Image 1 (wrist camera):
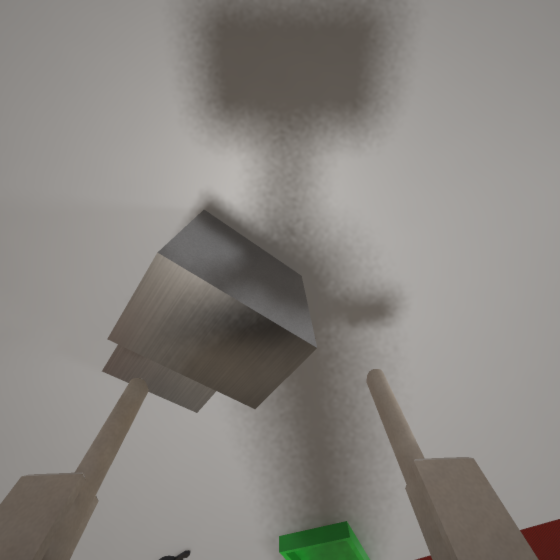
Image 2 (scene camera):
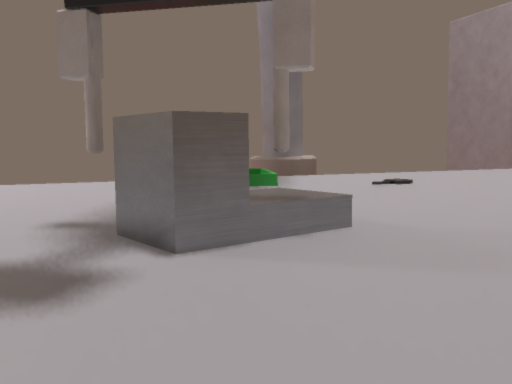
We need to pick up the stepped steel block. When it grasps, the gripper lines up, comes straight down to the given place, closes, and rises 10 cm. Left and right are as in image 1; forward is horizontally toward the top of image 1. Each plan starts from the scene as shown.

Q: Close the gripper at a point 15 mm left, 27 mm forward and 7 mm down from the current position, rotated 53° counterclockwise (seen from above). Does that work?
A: Yes

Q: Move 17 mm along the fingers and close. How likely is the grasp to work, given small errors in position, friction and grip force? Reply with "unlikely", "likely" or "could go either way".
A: unlikely

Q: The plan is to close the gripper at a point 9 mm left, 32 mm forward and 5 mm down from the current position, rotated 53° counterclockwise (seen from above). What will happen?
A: It's held firmly, and lifts cleanly.

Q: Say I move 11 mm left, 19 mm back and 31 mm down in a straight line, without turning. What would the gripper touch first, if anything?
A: The stepped steel block

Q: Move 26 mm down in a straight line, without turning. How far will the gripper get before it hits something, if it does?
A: About 21 mm

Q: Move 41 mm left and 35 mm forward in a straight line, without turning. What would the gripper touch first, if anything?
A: The stepped steel block
